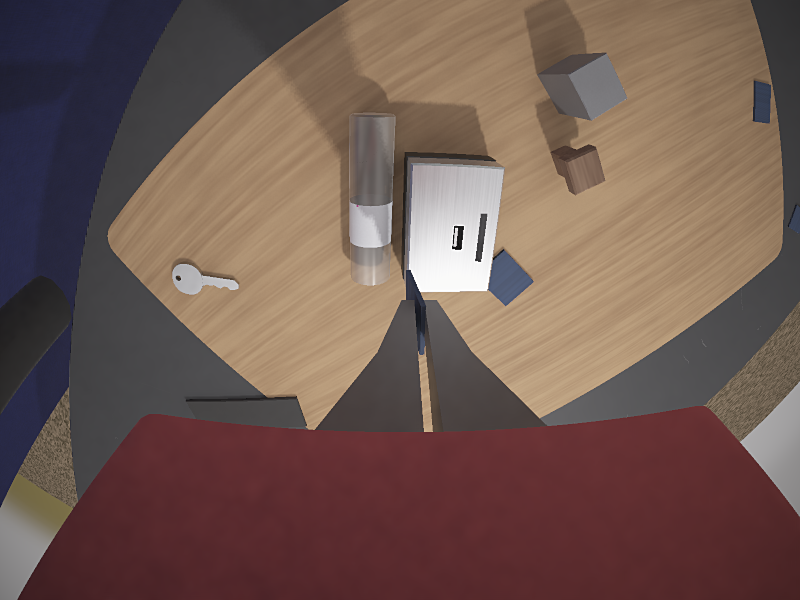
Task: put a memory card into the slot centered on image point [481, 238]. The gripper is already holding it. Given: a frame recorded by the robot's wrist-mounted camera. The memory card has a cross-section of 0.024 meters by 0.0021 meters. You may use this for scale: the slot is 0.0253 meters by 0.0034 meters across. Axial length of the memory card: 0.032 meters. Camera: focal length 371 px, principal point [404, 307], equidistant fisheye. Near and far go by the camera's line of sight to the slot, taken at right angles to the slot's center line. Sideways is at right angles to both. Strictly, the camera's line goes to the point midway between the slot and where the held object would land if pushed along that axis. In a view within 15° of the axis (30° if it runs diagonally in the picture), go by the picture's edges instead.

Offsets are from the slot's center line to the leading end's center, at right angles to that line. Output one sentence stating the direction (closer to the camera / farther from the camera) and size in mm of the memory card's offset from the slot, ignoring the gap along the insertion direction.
The memory card is 7 mm farther from the camera.
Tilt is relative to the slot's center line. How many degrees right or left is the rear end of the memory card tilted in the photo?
5° right.
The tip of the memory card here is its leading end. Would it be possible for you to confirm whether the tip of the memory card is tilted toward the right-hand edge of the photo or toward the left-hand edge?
It is tilted toward the left-hand edge.
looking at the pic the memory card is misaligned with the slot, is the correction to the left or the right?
to the right
